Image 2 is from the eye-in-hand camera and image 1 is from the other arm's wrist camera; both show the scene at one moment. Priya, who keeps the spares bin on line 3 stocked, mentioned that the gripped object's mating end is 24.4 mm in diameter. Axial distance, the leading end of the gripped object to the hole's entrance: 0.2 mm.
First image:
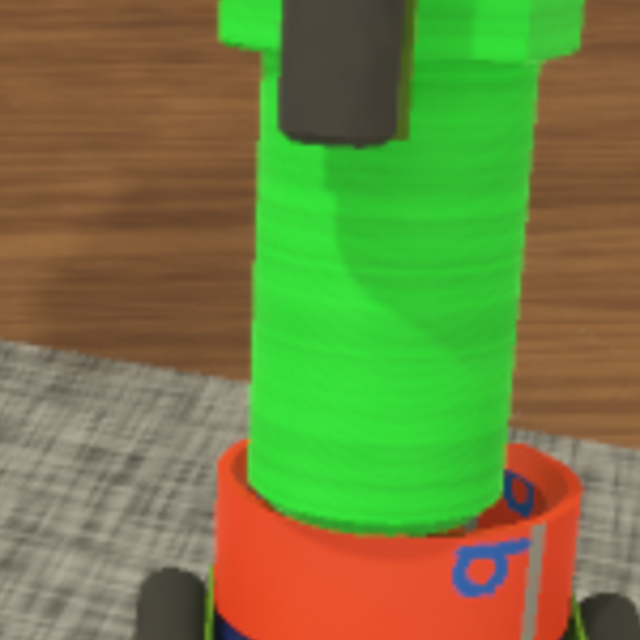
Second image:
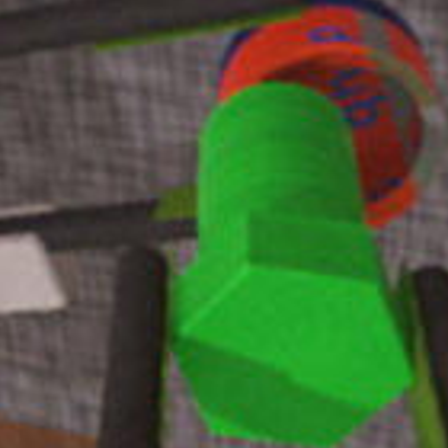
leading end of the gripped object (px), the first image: (373, 498)
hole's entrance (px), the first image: (398, 472)
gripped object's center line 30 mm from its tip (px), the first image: (392, 186)
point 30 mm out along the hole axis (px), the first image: (419, 175)
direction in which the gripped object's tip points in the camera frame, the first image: [-0.03, 0.95, 0.32]
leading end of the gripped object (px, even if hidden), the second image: (274, 143)
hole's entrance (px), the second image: (331, 144)
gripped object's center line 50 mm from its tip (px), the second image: (290, 336)
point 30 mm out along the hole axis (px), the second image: (349, 251)
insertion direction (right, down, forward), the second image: [0.07, -0.52, 0.85]
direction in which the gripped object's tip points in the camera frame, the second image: [0.08, -0.51, 0.85]
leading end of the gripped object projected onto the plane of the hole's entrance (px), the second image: (274, 142)
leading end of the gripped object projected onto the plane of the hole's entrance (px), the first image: (372, 500)

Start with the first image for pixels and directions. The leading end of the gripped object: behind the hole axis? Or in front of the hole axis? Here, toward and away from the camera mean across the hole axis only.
in front

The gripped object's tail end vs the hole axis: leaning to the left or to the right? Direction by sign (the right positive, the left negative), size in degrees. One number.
0

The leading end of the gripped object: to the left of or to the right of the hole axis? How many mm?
left, 2.3 mm

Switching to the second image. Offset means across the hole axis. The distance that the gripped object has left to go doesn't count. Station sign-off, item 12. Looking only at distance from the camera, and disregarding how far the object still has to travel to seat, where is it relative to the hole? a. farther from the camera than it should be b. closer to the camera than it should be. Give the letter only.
b

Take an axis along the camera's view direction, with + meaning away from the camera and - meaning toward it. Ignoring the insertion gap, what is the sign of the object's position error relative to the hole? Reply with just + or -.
-
